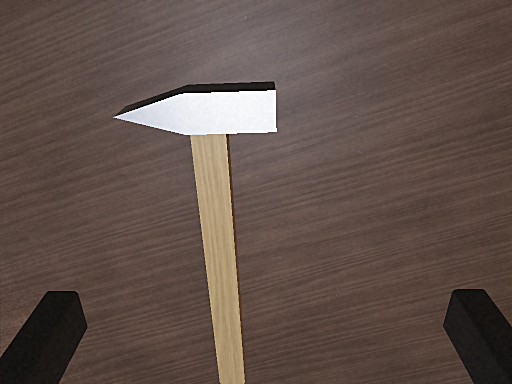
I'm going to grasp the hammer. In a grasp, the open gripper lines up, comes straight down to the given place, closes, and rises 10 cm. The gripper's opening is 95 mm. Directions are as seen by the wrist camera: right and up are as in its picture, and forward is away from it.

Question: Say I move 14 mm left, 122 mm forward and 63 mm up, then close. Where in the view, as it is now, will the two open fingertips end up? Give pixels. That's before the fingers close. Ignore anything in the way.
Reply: (151, 136) and (317, 134)

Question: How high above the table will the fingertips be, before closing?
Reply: 10 mm

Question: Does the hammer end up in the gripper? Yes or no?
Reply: Yes
